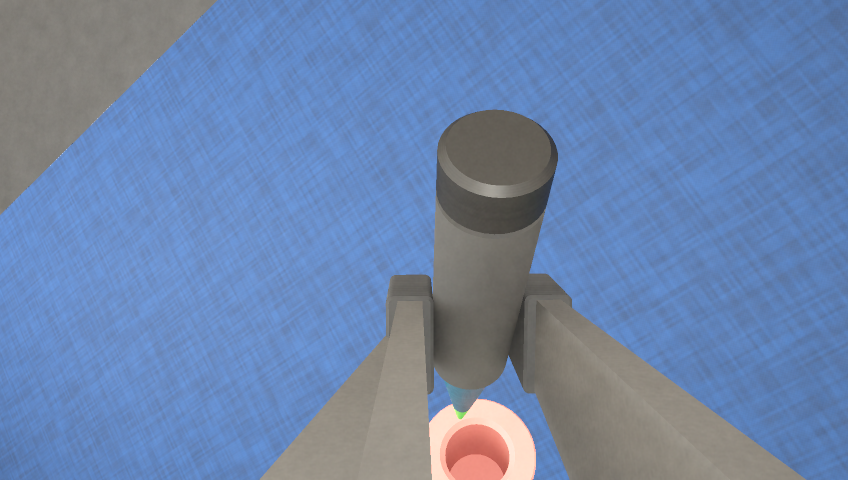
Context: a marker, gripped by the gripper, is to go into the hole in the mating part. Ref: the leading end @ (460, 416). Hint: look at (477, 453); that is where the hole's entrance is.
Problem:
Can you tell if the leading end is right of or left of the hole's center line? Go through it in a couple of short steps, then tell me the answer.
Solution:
Leading end at (460, 416), hole at (477, 453)
Gap along the axis ≈ 11.4 mm
Pushed straight in, it lands at (460, 432)
Its miss has a component of 16.5 px left
Scale that way ≈ 4.04 px/mm
Offset = 16.5 / 4.04 = 4.1 mm
Final answer: left

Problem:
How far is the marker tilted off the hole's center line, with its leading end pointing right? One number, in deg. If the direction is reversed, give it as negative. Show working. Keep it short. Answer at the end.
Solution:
Leading end at (460, 416)
50 mm back along its center line: (474, 311)
If it were straight, that would be at (456, 311)
The difference has a component of 18.4 px right
At about 5.8 px/mm, that's 18.4 / 5.8 = 3.2 mm
Its back end leans asin(3.2 / 50) = 4° that way, so its leading end points left
Final answer: -4

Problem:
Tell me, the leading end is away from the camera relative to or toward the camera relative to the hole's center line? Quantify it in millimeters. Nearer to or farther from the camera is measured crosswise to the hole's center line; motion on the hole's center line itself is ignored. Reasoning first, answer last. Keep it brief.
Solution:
Leading end at (460, 416), hole at (477, 453)
Gap along the axis ≈ 11.4 mm
Pushed straight in, it lands at (460, 432)
Its miss has a component of 20.9 px away from the camera
Scale that way ≈ 4.02 px/mm
Offset = 20.9 / 4.02 = 5.2 mm
Final answer: away, 5.2 mm
